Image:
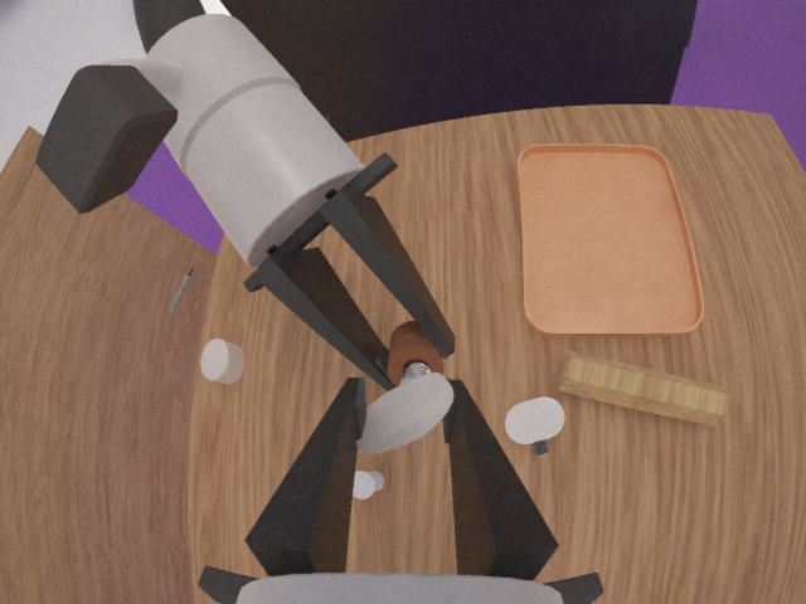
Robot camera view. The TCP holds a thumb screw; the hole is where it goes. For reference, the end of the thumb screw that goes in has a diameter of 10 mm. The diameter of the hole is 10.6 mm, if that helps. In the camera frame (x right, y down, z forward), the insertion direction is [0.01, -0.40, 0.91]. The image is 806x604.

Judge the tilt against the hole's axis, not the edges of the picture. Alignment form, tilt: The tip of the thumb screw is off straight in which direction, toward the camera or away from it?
The tip is off straight by 2° toward the camera.
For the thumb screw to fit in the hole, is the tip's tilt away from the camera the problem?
No
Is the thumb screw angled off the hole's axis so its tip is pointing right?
yes
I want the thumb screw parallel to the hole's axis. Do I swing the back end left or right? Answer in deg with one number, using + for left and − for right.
-18
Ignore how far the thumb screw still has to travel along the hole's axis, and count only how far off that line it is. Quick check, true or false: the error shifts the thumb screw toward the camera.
True
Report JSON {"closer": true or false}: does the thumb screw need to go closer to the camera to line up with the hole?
{"closer": false}
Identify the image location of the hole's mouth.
[415, 370]
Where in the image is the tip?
[419, 372]
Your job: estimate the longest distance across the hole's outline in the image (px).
27
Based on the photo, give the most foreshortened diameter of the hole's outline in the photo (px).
22
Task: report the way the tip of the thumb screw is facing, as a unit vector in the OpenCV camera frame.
[0.32, -0.42, 0.85]
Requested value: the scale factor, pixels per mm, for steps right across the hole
2.5
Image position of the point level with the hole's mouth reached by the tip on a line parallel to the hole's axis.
[419, 368]
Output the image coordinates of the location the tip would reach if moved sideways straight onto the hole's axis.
[416, 375]
